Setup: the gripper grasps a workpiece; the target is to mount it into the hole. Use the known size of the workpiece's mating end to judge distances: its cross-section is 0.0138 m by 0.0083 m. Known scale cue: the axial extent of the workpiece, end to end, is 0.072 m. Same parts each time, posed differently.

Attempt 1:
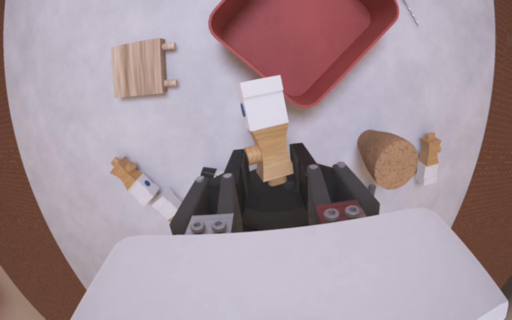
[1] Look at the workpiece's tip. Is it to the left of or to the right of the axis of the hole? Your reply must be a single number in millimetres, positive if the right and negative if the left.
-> -12
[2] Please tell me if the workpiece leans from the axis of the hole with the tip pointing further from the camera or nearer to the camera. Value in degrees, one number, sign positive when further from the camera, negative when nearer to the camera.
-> -5.8
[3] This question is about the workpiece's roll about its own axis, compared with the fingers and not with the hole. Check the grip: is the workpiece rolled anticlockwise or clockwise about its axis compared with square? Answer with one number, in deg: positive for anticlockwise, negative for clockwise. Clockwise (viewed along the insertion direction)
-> +13.4
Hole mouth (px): (294, 185)
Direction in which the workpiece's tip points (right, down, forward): [0.21, 0.94, 0.28]

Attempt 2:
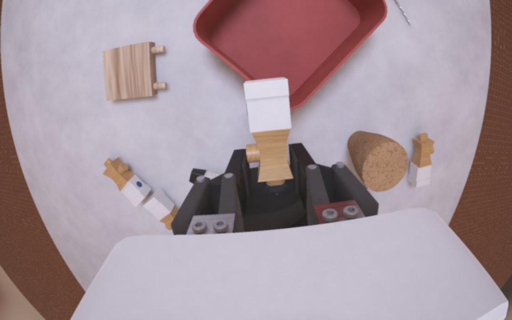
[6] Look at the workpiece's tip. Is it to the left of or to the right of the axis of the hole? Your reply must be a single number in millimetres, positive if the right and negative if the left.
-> 0
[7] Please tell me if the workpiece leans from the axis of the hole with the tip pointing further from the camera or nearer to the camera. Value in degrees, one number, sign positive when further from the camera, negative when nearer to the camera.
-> 0.0
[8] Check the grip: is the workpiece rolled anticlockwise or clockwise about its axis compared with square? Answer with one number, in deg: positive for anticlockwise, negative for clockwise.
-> 0.0
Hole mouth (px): (276, 187)
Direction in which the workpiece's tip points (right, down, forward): [0.12, 0.91, 0.39]

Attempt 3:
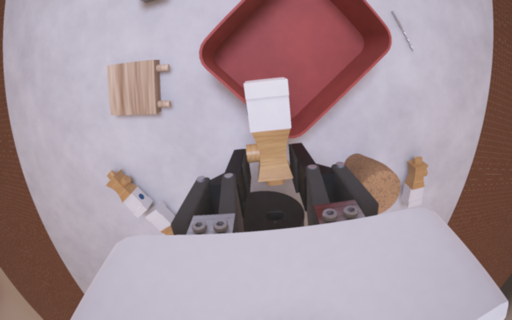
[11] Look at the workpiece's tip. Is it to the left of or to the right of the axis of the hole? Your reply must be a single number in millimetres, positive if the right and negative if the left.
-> +2
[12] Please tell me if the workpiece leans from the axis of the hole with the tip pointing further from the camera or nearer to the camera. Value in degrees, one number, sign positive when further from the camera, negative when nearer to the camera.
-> +0.2
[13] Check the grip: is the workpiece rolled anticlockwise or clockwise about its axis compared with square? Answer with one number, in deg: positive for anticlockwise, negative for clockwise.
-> 0.0
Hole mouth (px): (274, 215)
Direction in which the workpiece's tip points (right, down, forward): [0.12, 0.91, 0.39]
